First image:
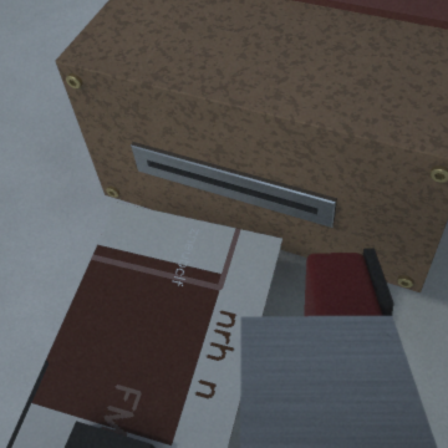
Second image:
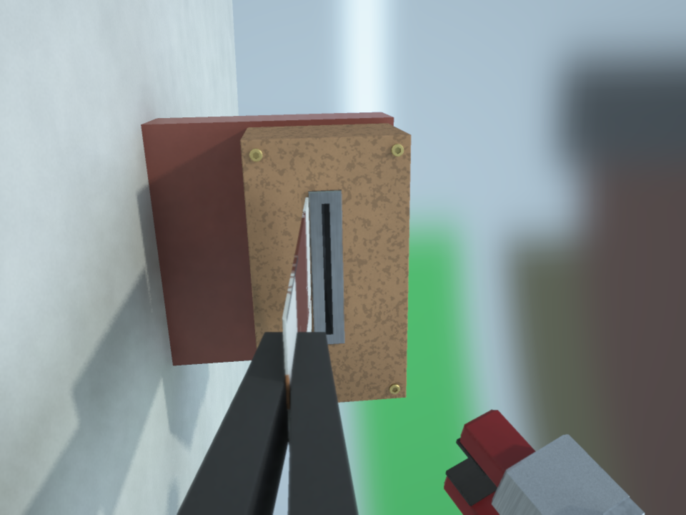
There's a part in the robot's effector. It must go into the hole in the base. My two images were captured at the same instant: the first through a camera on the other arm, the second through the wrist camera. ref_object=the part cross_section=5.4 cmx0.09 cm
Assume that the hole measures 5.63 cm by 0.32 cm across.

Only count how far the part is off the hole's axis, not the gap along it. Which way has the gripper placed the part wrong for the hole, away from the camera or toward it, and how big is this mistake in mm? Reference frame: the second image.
Toward the camera, 8.0 mm.
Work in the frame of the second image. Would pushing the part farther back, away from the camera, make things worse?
No
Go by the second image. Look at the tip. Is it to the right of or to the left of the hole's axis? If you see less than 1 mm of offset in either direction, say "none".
Left
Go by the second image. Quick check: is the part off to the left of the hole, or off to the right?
It's off to the left.
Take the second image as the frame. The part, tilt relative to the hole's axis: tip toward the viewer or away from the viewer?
Toward
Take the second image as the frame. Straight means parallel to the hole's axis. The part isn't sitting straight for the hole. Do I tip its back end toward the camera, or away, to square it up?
Toward
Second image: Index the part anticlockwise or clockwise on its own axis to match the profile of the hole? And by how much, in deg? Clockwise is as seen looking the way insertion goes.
Anticlockwise, 1°
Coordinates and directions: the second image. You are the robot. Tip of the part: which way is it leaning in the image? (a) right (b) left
a
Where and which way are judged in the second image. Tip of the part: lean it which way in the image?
Left
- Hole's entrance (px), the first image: (228, 186)
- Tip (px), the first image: (197, 220)
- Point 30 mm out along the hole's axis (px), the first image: (187, 267)
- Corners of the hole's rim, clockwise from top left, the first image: (146, 159), (317, 208), (317, 214), (148, 166)
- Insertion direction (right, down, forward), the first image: [0.37, -0.71, 0.60]
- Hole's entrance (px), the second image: (327, 271)
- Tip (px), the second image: (308, 264)
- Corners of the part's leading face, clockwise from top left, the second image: (305, 200), (308, 200), (311, 322), (309, 322)
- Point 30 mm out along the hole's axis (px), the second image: (334, 300)
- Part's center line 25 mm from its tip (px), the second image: (304, 295)
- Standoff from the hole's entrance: 10.1 mm
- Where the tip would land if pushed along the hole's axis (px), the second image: (307, 256)
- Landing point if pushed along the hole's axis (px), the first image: (210, 195)
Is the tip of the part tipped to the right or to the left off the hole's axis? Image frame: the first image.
Left
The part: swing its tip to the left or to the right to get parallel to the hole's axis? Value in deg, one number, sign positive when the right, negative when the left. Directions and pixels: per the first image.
+7
